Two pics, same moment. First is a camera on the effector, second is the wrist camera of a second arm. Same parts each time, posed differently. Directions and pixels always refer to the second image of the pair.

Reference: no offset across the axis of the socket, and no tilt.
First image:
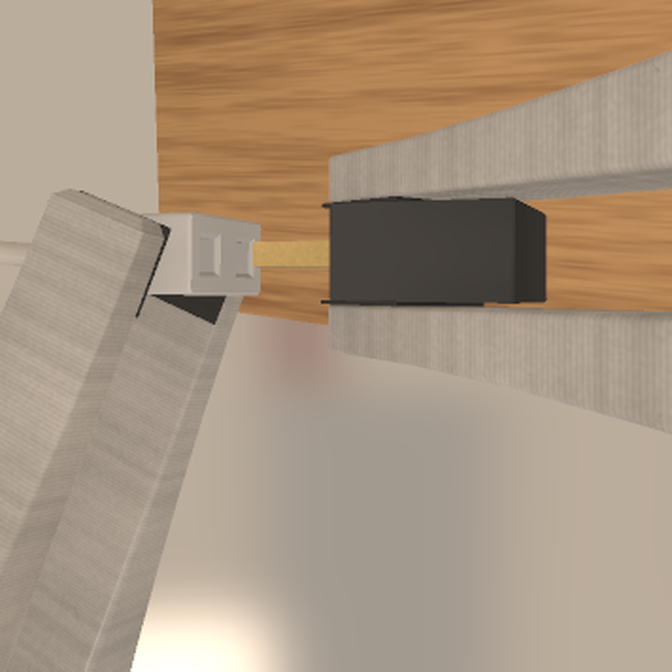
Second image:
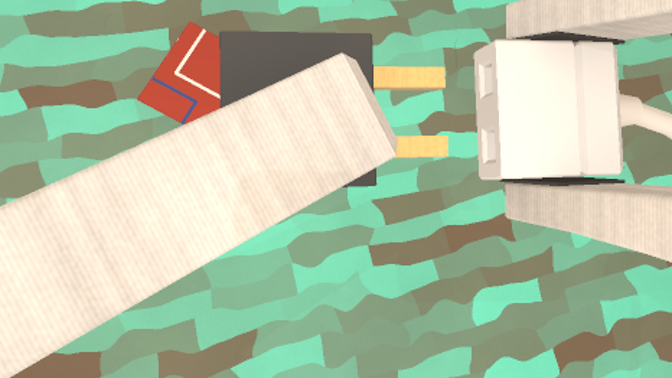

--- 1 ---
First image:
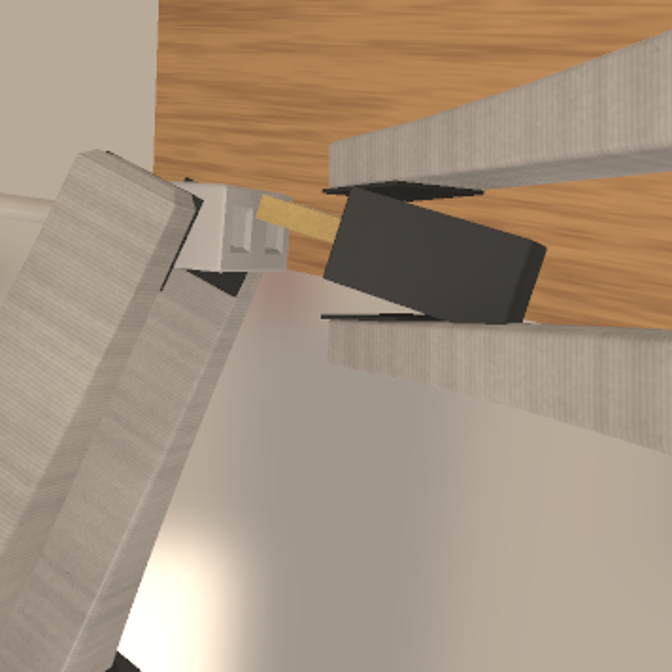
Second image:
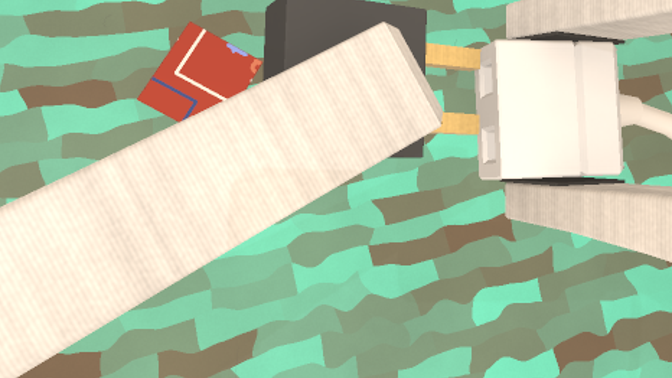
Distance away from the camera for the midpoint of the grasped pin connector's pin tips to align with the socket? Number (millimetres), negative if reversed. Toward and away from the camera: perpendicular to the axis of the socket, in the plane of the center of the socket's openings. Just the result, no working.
-3.9
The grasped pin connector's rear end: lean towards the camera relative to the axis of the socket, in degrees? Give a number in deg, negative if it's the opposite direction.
12
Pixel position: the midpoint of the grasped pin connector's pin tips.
(474, 92)
